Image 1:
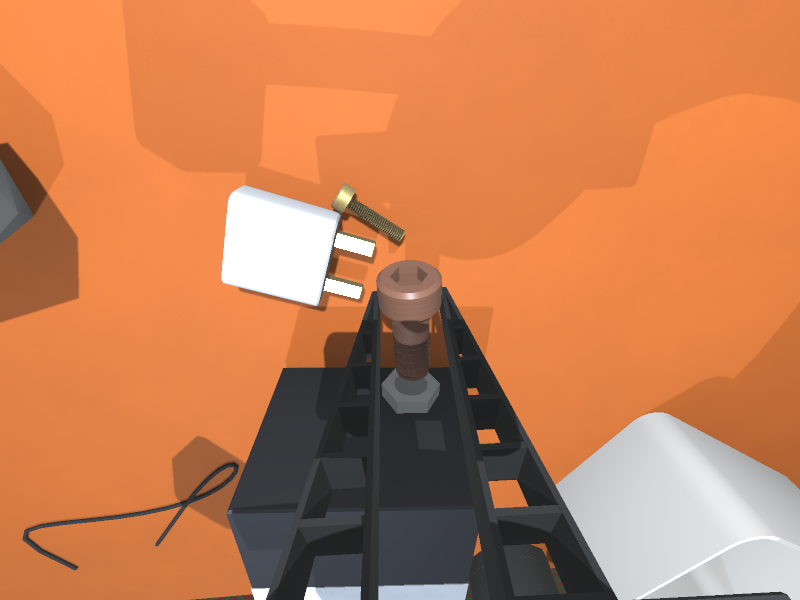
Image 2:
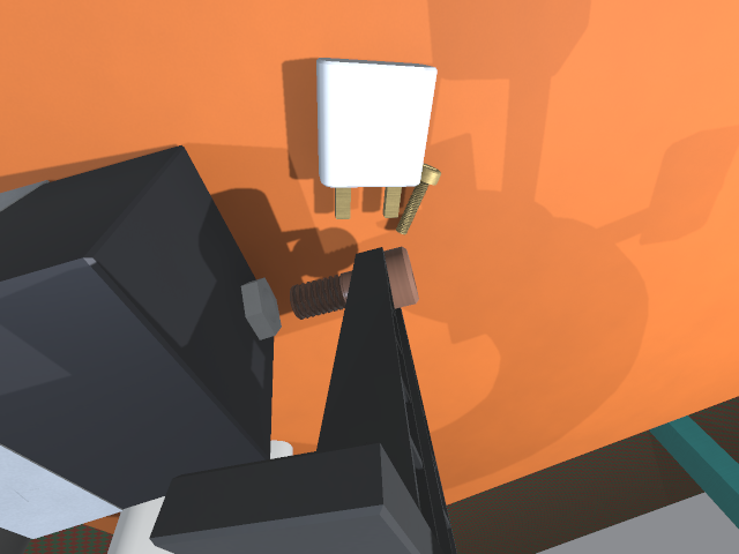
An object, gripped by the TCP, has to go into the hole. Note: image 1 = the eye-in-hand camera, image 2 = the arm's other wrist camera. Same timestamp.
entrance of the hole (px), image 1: x=410, y=383
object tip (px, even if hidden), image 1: x=412, y=368
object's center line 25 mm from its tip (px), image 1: x=411, y=328
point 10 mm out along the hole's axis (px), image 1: x=411, y=367
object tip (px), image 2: x=296, y=302
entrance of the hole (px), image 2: x=270, y=305
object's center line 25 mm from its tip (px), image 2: x=350, y=289
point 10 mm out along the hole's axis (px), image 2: x=291, y=298
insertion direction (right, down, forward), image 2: [-0.96, 0.29, -0.03]
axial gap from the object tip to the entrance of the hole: 12.3 mm
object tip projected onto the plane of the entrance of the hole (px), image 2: x=269, y=310
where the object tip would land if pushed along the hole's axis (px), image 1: x=411, y=388
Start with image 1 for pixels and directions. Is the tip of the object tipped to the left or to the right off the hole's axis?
right
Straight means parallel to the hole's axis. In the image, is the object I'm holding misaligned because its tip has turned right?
Yes
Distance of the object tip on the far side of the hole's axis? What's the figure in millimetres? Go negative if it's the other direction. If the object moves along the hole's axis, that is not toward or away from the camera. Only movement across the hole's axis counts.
-3.4
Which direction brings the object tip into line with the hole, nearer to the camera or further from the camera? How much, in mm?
3.4 mm further
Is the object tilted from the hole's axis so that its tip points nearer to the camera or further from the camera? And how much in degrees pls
10.3 degrees further
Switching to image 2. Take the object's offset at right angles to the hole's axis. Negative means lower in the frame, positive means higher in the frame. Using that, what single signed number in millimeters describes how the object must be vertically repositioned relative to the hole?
+2.3 mm
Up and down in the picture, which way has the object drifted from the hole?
Down
